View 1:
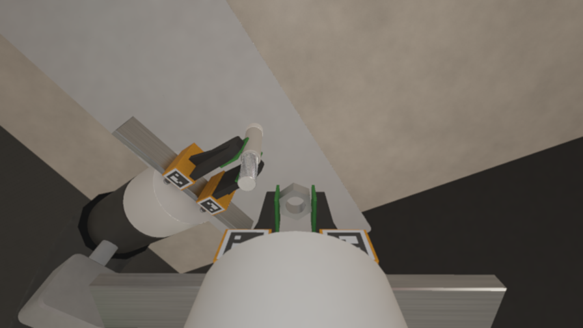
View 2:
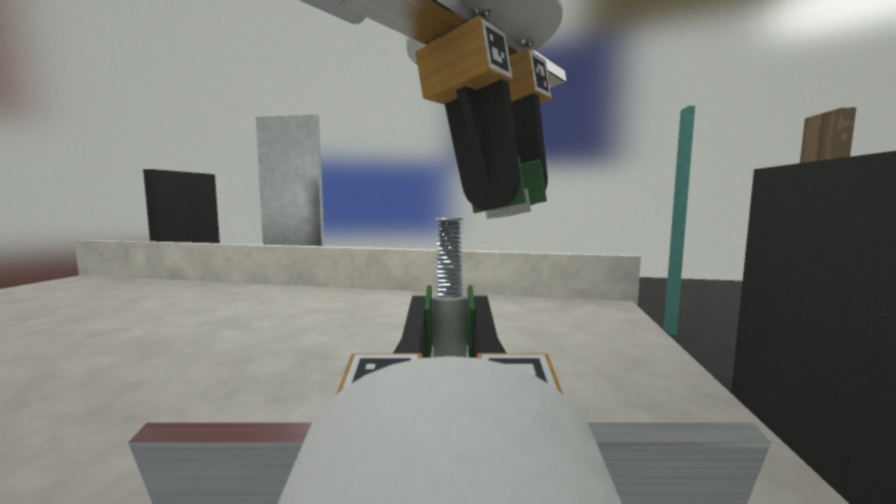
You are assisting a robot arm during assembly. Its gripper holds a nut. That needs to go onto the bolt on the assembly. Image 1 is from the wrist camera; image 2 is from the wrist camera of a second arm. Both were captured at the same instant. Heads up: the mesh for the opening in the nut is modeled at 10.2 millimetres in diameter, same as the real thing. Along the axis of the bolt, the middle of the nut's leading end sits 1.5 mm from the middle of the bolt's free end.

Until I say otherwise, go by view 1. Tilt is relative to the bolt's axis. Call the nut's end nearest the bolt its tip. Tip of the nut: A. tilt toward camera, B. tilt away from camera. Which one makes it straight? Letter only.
A
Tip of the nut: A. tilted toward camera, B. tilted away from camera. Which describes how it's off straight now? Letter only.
B
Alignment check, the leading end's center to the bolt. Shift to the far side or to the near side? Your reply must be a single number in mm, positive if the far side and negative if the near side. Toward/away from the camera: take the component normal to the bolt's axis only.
-8
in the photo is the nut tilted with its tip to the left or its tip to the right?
right
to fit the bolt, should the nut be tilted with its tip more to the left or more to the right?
left
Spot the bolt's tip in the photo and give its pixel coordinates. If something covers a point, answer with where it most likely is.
(247, 184)
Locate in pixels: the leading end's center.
(295, 197)
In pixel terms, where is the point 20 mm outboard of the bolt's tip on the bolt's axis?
(243, 208)
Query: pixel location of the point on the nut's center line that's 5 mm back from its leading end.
(295, 202)
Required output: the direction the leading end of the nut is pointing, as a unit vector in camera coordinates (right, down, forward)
[0.01, -0.37, 0.93]
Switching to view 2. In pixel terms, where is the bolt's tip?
(449, 218)
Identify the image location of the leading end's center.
(508, 215)
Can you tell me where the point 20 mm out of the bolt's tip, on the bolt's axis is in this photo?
(449, 160)
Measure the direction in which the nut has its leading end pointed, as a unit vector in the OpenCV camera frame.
[0.17, 0.99, 0.03]
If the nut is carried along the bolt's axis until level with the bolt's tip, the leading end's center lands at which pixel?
(508, 219)
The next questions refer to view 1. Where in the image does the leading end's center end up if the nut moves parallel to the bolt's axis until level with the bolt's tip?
(295, 195)
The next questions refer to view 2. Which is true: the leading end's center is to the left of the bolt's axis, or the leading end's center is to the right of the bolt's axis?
Right
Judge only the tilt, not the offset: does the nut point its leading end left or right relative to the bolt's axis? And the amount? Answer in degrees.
10 deg right
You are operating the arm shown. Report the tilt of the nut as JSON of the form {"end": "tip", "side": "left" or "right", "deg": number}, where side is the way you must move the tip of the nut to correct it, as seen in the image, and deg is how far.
{"end": "tip", "side": "left", "deg": 10}
